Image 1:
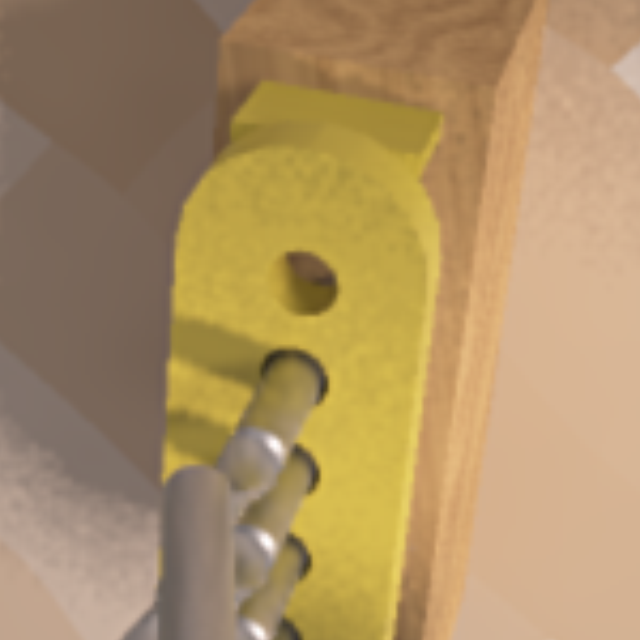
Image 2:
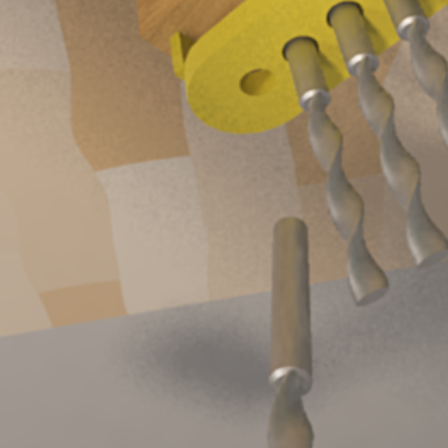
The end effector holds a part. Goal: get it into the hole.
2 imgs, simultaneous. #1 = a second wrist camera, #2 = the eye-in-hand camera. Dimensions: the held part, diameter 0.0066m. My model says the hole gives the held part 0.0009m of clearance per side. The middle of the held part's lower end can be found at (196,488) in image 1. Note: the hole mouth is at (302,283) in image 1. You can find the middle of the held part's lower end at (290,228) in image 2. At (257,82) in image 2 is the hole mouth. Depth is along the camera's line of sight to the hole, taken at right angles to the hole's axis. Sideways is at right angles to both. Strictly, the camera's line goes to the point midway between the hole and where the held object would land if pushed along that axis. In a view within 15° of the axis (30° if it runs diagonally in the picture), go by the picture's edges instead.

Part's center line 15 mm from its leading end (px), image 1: (197,601)
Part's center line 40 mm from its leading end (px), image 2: (290,401)
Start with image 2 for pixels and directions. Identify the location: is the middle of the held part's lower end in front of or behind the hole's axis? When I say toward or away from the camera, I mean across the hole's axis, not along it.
In front
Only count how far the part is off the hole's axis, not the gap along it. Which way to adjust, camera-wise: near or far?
Far.
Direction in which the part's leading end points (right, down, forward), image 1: [0.01, -0.43, 0.90]
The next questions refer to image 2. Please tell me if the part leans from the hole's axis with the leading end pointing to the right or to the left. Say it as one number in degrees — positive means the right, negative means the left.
+8
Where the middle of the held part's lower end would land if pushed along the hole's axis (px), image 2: (257,80)
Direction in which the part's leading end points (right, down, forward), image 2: [0.01, -0.43, 0.90]
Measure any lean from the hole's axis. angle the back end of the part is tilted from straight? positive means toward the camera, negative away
+17°
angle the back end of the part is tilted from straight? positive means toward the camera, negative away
+17°
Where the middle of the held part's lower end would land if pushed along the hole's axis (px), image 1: (307,287)
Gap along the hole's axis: 40.6 mm
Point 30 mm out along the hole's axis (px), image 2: (281,186)
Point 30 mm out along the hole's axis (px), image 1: (224,424)
